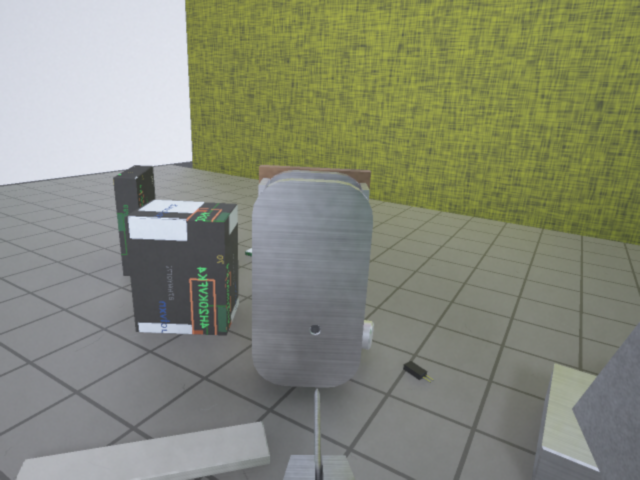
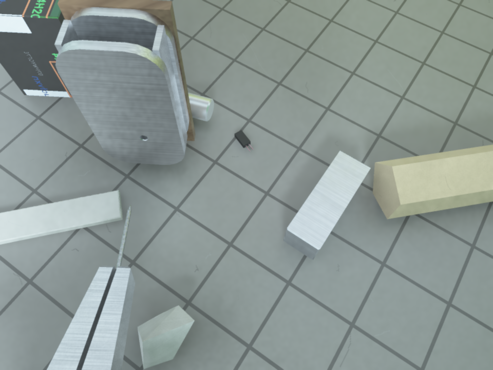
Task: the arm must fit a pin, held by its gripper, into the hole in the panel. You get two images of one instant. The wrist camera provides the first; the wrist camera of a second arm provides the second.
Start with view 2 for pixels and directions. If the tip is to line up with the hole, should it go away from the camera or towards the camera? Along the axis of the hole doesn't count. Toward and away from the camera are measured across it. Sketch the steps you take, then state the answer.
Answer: View 2: tip at (130, 205), hole at (143, 138)
View 1: tip at (317, 388), hole at (315, 329)
Let g be the gap along the axis, d the offset away from view 2's camera, and s the offset to the right in view 2
s ≈ 0.4 mm
In view 2 it looks 36.7 mm out along the axis: 0.86 g + 0.52 d = 36.7
In view 1 it looks 20.8 mm out along the axis: 0.51 g + 0.81 d + 0.29 s = 20.8
Solving: g = 44.0 mm, d = -2.2 mm
So: Away
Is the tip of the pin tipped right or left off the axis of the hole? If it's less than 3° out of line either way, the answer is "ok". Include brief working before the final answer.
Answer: Tip at (130, 205)
30 mm back along its center line: (119, 260)
If it were straight, that would be at (119, 260)
The difference has a component of 0.5 px right
At about 2.08 px/mm, that's 0.5 / 2.08 = 0.2 mm
Its tail end leans asin(0.2 / 30) = 0° that way
So: ok
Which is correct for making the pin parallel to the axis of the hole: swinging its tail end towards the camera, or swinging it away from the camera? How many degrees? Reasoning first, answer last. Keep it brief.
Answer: Tip at (130, 205)
30 mm back along its center line: (119, 260)
If it were straight, that would be at (119, 260)
The difference has a component of 0.2 px towards the camera
At about 0.49 px/mm, that's 0.2 / 0.49 = 0.4 mm
Its tail end leans asin(0.4 / 30) = 1° that way, so its tip points away from the camera
So: 1° away
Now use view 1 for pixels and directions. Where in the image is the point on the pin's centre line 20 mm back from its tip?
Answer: (317, 429)
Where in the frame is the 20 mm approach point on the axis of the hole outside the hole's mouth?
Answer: (314, 354)
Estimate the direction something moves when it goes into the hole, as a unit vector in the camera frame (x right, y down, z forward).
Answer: [0.00, -0.32, 0.95]
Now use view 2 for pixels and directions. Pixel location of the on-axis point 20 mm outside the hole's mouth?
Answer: (137, 167)
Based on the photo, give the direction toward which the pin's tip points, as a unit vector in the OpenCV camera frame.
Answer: [0.04, -0.88, 0.46]
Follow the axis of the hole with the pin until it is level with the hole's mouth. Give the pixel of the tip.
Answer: (144, 136)
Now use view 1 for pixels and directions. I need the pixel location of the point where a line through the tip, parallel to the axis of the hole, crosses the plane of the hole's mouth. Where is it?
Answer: (317, 325)
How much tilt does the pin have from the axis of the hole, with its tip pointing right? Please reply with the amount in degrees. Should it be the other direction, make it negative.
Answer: -1
